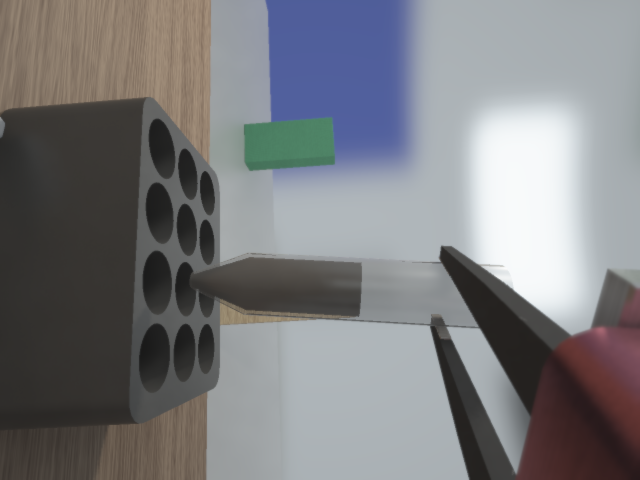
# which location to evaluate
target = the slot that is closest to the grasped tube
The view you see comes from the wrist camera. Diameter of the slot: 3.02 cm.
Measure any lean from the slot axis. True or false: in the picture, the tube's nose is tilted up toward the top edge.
True
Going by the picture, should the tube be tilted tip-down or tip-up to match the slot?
tip-down
